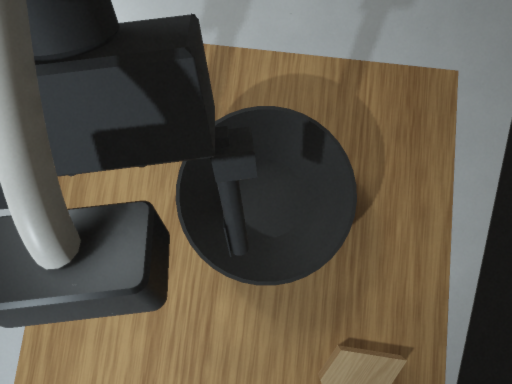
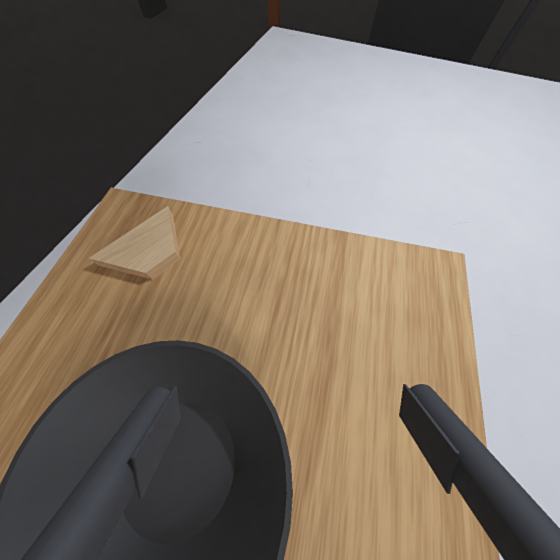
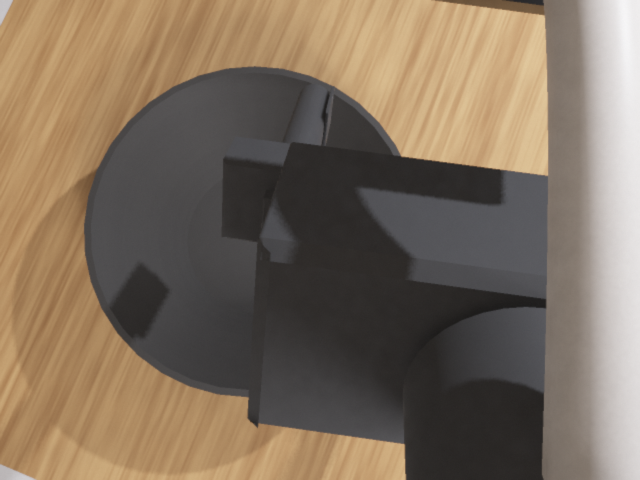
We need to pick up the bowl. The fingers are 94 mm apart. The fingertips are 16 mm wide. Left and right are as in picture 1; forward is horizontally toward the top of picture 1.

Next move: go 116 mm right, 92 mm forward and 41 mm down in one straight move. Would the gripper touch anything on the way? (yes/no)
no
